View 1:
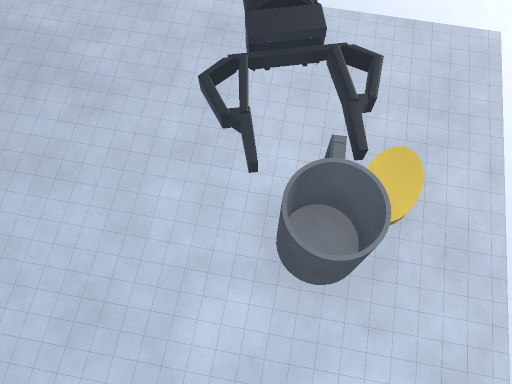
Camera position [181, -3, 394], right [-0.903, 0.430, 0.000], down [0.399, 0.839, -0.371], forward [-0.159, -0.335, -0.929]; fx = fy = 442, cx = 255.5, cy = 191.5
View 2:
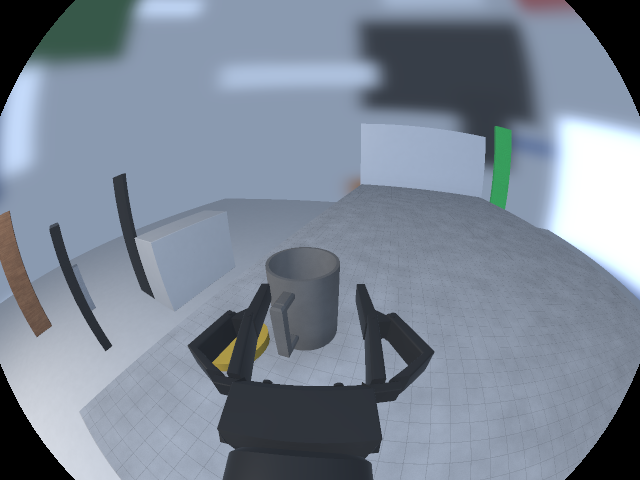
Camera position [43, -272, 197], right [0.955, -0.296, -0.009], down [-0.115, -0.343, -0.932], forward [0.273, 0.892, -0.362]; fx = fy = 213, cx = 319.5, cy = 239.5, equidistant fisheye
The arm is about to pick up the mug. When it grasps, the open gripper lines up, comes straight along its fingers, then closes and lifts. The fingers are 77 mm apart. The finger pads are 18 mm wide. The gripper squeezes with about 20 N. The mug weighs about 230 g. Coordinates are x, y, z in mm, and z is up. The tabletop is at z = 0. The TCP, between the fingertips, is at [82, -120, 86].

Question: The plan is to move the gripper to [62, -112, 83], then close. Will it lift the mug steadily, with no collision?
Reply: Yes.

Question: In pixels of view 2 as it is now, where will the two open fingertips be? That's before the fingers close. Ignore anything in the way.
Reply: [250, 292] and [332, 294]

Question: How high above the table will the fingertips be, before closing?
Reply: 83 mm

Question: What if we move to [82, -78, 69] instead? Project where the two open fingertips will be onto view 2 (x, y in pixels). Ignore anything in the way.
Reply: [268, 283] and [338, 284]

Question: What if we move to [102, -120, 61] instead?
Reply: [294, 309] and [372, 308]

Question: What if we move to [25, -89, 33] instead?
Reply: [226, 320] and [291, 325]

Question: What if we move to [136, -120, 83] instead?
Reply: [327, 285] and [403, 283]

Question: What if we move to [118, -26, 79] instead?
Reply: [291, 252] and [349, 252]

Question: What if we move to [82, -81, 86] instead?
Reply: [267, 271] and [339, 272]

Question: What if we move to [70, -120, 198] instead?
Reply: [242, 164] and [348, 160]

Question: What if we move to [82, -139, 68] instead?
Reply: [275, 320] and [363, 320]
